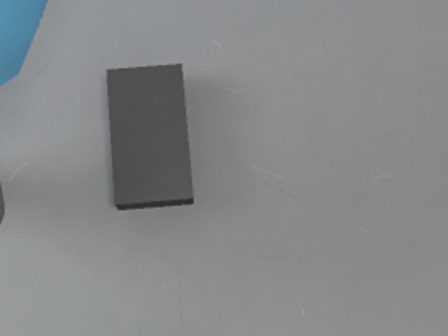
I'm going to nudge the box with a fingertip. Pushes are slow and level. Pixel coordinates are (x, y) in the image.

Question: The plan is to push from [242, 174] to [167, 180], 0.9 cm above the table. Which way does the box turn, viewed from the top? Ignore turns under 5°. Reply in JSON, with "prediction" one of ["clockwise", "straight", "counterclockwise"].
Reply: {"prediction": "clockwise"}

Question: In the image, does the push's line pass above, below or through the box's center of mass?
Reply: Below it

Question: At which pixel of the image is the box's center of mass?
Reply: [150, 137]

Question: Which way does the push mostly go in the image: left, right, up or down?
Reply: left
